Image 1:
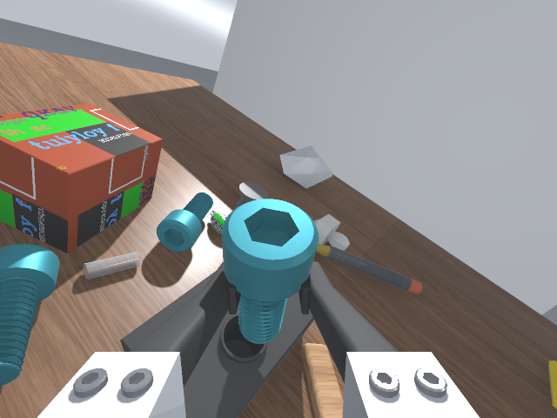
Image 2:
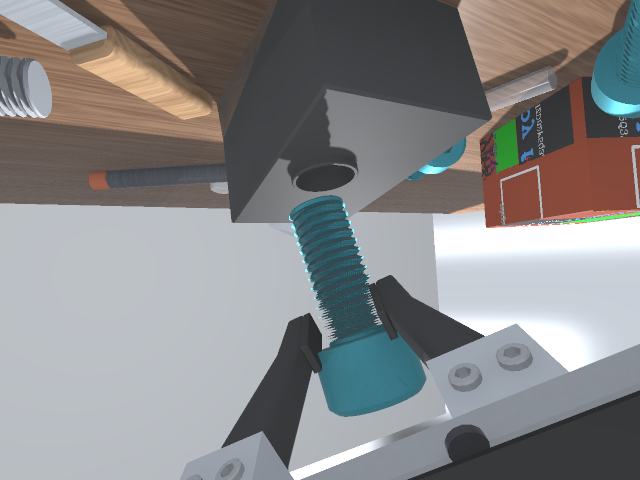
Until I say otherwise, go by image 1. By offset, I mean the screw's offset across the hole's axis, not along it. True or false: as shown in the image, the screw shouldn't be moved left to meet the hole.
False
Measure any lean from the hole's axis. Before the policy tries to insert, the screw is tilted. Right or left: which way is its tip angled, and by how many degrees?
Right, 8 degrees
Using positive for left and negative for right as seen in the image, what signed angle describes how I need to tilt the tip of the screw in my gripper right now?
8°
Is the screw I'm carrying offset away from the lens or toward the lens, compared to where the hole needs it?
It's offset away from the lens.
